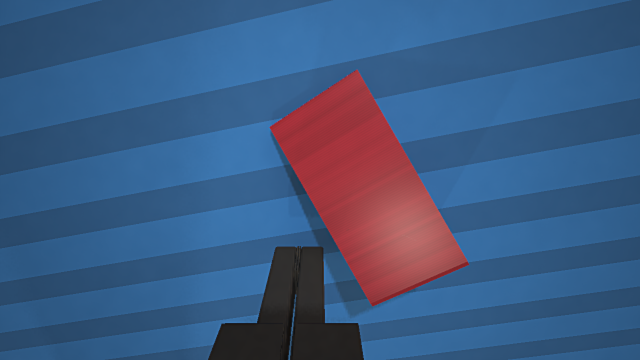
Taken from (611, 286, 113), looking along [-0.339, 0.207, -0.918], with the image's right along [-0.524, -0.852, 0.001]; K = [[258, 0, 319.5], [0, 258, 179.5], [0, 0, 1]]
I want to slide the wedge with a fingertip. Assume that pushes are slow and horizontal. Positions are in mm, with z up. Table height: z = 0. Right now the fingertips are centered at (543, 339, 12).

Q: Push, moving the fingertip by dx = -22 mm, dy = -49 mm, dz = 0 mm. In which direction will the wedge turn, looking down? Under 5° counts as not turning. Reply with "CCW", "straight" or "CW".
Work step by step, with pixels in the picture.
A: The push goes from (299, 257) to (410, 244).
In the picture, it goes mostly right.
The center of mass is at (375, 206).
The push's line passes below the center of mass.
Pushing right, below the center of mass, turns it counterclockwise.
Answer: CCW

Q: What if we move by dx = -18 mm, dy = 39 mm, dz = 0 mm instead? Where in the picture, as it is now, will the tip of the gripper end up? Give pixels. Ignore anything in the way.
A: (257, 310)

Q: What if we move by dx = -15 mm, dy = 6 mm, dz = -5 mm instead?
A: (306, 273)

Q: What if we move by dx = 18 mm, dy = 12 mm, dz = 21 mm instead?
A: (246, 275)

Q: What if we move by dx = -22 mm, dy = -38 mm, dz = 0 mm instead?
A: (390, 254)

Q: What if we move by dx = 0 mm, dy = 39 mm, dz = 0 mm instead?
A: (238, 288)
